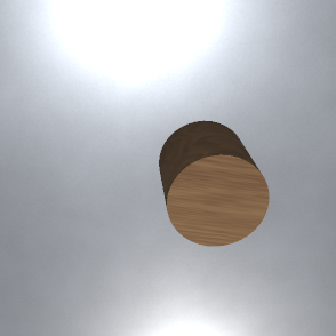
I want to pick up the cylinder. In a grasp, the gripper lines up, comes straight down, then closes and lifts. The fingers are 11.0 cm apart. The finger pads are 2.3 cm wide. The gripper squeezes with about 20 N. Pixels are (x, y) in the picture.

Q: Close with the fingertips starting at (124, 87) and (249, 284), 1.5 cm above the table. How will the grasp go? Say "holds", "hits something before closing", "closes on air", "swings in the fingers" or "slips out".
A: holds
